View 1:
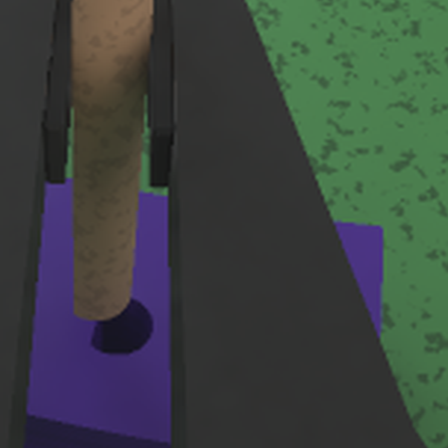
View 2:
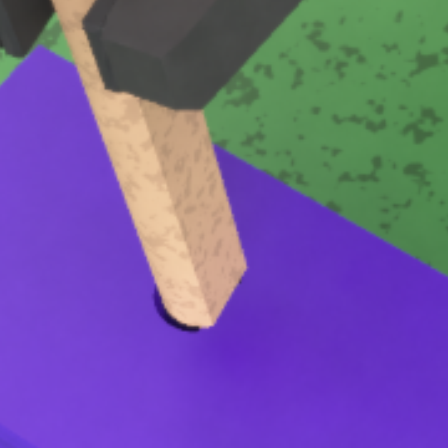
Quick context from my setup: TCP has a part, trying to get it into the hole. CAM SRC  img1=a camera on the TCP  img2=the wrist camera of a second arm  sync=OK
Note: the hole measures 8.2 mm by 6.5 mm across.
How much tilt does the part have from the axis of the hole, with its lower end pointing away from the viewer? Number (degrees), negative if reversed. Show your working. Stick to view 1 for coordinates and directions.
Lower end at [95, 290]
30 mm back along its center line: [100, 114]
If it were straight, that would be at [100, 114]
The difference has a component of 0.0 px toward the viewer
At about 8.27 px/mm, that's 0.0 / 8.27 = 0.0 mm
Its top leans asin(0.0 / 30) = 0° that way
Final answer: 0
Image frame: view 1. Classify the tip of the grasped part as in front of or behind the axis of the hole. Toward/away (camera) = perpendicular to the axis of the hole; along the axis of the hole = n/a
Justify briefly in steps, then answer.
View 1: lower end at [95, 290], hole at [117, 324]
View 2: lower end at [206, 287], hole at [199, 292]
Let g be the gap along the axis, d the offset away from view 1's camera, and s the offset to the right in view 1
s ≈ -2.6 mm
In view 1 it looks 3.7 mm out along the axis: 0.49 g + 0.87 d + 0.02 s = 3.7
In view 2 it looks 0.2 mm out along the axis: 0.56 g - 0.6 d + 0.57 s = 0.2
Solving: g = 4.8 mm, d = 1.6 mm
Final answer: behind
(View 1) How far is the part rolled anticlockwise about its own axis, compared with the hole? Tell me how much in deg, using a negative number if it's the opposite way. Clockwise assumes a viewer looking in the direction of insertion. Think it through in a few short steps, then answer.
Across its lower end, its midline runs from [67, 289] to [123, 291]
Matched to the hole, that would run from [68, 284] to [123, 295]
So it's rolled about 11° anticlockwise
Final answer: 11
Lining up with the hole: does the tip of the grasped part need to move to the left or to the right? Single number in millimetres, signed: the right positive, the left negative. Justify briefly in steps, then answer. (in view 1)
Lower end at [95, 290], hole at [117, 324]
Gap along the axis ≈ 4.8 mm
Pushed straight in, it lands at [95, 311]
Its miss has a component of 22.7 px to the left
Scale that way ≈ 8.79 px/mm
Offset = 22.7 / 8.79 = 2.6 mm
Final answer: 2.6
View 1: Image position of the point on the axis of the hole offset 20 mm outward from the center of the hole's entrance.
[123, 226]
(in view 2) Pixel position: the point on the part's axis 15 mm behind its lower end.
[173, 185]
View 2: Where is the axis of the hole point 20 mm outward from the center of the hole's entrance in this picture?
[154, 158]
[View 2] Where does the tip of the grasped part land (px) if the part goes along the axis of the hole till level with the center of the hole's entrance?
[216, 316]
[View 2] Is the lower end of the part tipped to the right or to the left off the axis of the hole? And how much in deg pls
0°
